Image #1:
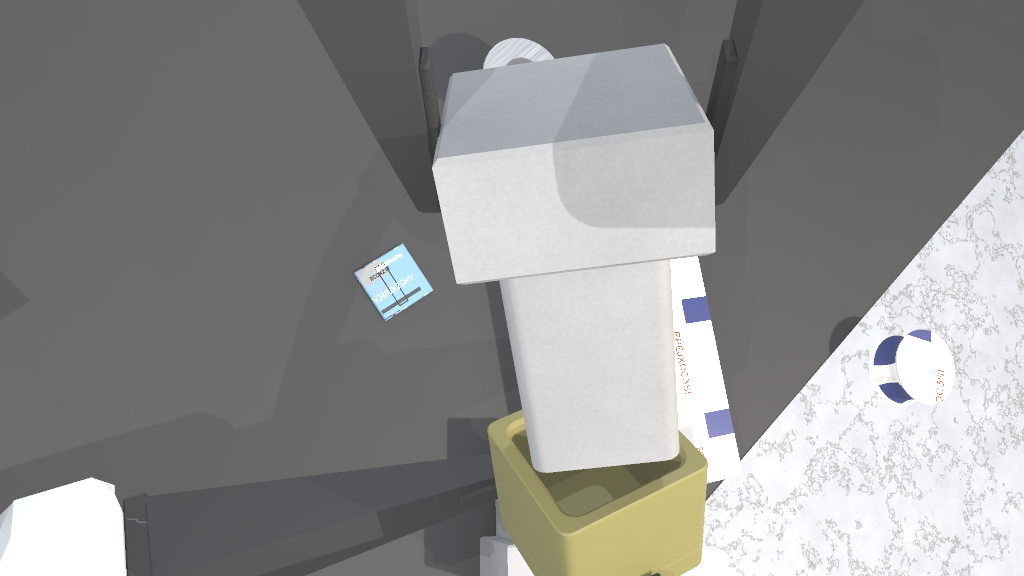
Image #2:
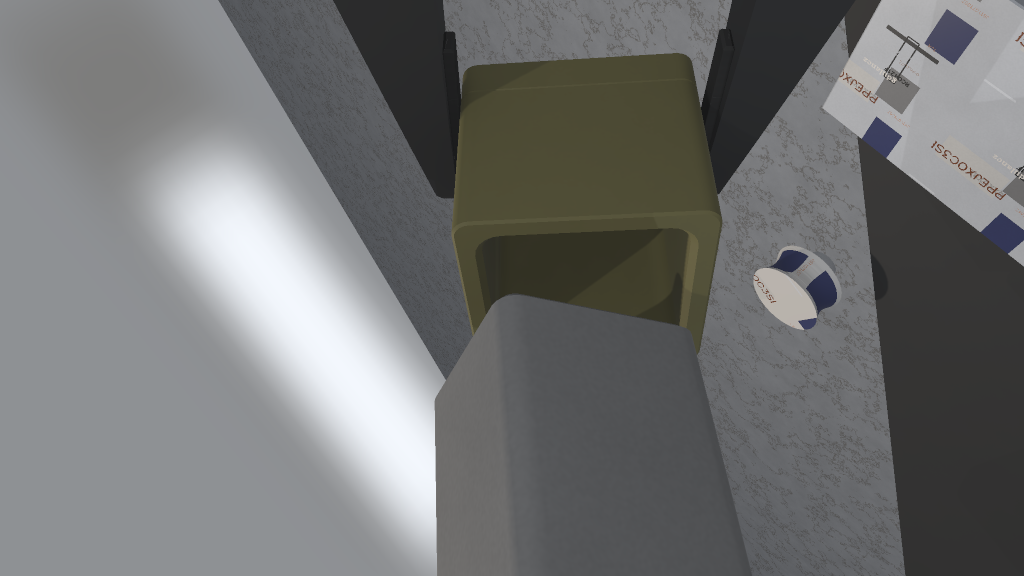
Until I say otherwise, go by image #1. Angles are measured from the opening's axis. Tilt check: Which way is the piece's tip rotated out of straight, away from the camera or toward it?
The tip is rotated 4° toward the camera.
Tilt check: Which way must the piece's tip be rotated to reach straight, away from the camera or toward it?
The tip must be rotated 4° away from the camera.
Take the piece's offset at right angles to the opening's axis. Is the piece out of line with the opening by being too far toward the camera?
Yes
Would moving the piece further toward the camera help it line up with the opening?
No
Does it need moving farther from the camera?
Yes.
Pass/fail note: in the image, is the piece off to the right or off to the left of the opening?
Off to the right
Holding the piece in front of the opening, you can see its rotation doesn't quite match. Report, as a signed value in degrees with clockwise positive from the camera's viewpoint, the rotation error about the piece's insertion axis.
+27 degrees
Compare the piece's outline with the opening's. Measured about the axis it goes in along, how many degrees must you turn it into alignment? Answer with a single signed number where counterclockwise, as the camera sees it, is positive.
+27 degrees
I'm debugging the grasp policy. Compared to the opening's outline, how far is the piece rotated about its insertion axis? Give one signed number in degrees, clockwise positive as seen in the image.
27°
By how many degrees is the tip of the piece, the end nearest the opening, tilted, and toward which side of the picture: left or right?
3° to the right
